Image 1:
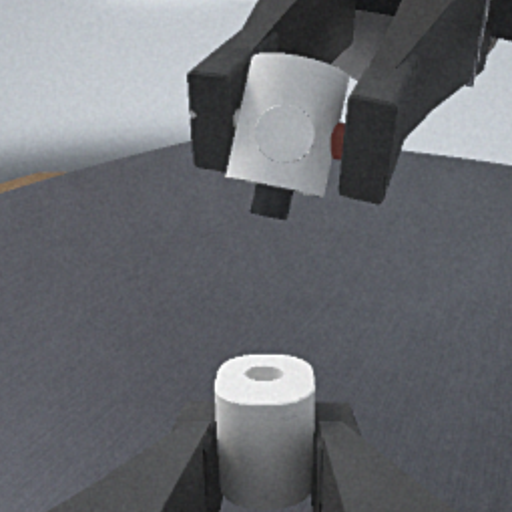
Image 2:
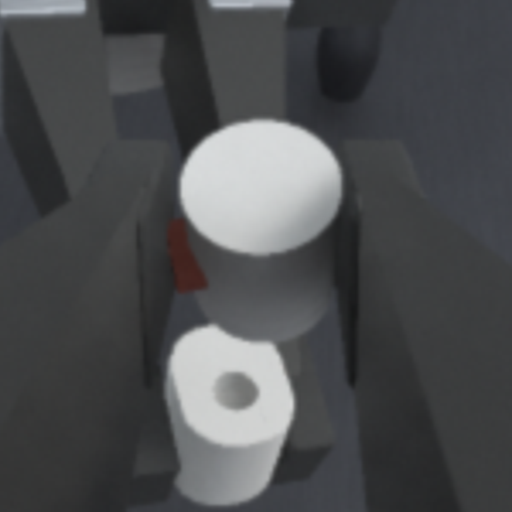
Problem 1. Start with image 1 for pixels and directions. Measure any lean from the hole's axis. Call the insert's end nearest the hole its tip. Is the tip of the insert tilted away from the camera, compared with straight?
No
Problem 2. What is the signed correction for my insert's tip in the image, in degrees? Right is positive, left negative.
12°
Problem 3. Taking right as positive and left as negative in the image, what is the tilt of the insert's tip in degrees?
-12°
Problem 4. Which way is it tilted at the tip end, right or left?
left
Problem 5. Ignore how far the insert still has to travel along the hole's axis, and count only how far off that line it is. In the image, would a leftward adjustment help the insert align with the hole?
Yes
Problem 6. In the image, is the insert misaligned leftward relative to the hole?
No
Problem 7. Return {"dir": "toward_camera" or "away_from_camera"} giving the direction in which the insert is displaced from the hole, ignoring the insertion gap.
{"dir": "away_from_camera"}
